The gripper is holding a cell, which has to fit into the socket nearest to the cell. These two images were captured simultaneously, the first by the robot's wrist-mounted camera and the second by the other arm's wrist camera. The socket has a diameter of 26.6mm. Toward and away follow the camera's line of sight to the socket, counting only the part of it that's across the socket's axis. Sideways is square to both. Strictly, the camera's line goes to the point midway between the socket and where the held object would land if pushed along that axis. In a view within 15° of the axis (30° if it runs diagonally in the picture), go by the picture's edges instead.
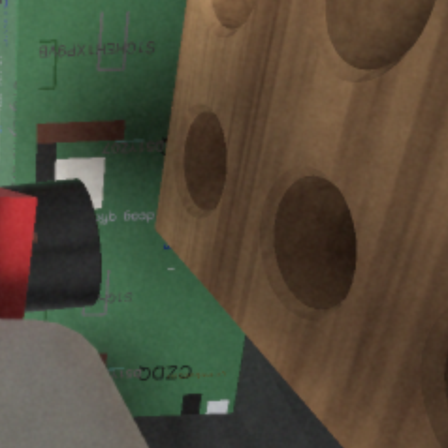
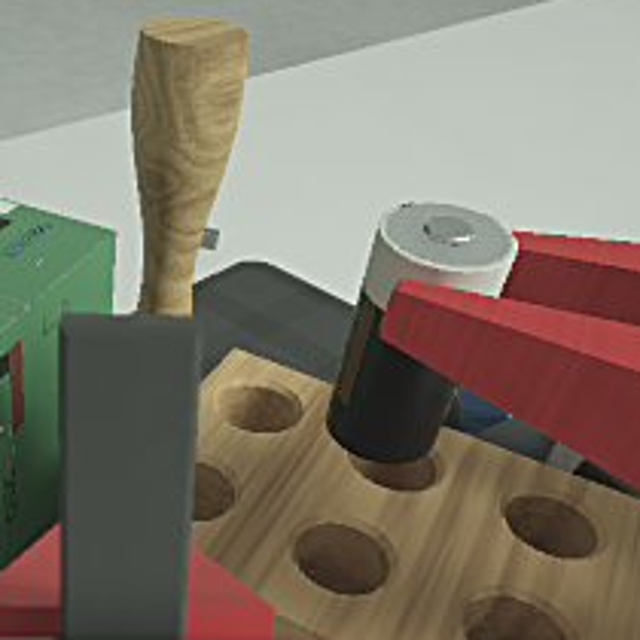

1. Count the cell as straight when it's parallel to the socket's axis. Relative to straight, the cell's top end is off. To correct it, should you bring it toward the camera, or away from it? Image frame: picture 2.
away
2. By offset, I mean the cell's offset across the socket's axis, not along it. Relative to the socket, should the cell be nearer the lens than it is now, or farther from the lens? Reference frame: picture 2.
Nearer
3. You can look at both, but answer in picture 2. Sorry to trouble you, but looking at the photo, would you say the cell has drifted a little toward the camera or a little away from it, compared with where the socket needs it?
away
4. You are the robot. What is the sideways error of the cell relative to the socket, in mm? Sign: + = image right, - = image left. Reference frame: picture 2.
-2.7 mm
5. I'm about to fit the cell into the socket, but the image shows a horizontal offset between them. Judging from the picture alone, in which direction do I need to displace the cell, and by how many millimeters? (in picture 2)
Right, 2.7 mm.
